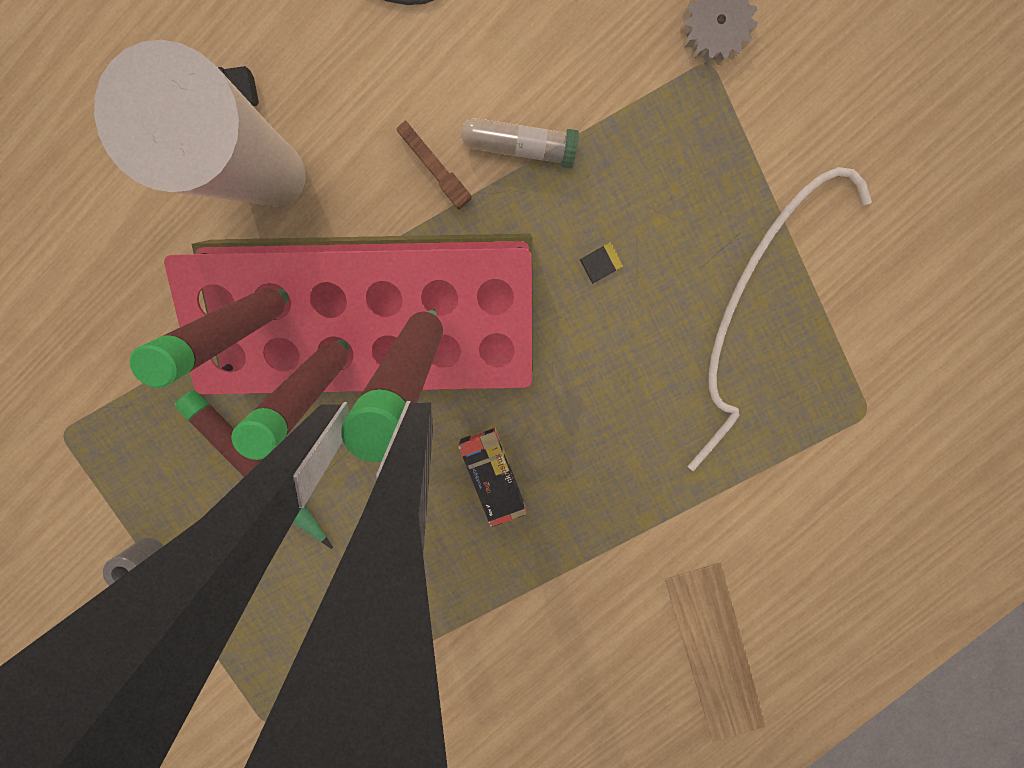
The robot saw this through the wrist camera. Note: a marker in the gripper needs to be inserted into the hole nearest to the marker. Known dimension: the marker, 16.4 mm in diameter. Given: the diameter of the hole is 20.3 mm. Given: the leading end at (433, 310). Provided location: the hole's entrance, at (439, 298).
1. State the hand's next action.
It's lined up and straight, so slide it straight in.
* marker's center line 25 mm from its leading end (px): (427, 323)
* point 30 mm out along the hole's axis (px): (433, 311)
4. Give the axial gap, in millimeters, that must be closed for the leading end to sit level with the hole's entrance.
Hard to tell when looking along the axis: probably 15 to 47 mm. A look from the side would settle it.
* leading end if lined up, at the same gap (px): (434, 308)
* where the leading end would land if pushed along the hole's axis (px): (439, 300)
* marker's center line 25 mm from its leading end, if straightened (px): (427, 323)
